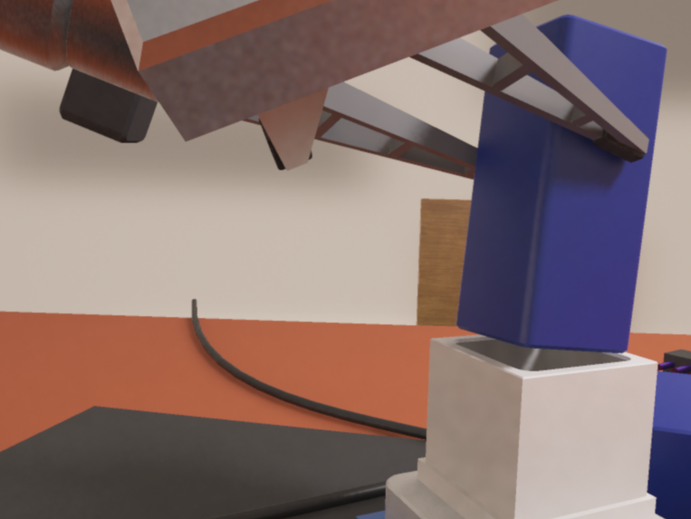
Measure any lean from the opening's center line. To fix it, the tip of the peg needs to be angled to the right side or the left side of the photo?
It needs to be angled to the right side.
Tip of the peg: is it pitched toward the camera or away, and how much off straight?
Toward, 6°
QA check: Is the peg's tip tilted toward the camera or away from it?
The tip is tilted 6° toward the camera.
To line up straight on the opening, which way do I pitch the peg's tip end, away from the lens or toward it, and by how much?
Away from the lens, 6°
